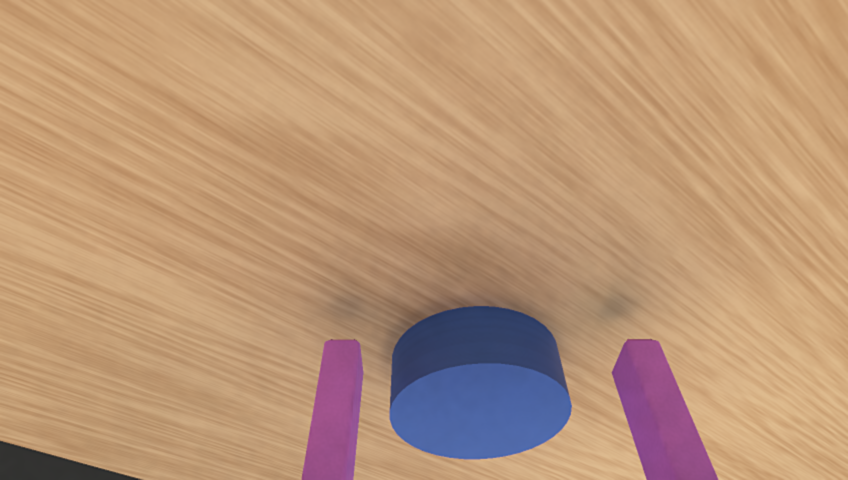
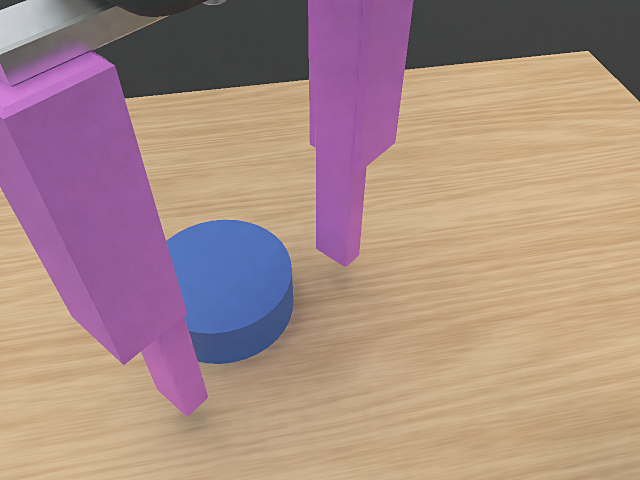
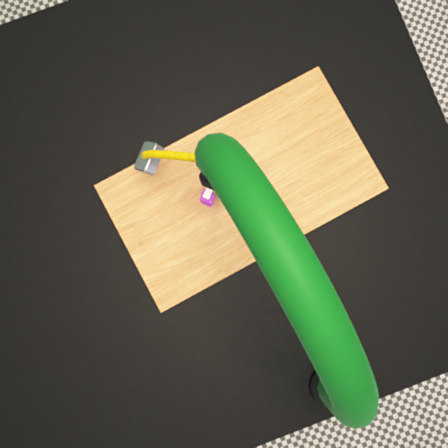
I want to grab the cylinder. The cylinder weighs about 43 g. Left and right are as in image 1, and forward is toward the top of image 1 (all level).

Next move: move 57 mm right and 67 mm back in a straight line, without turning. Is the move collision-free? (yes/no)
no
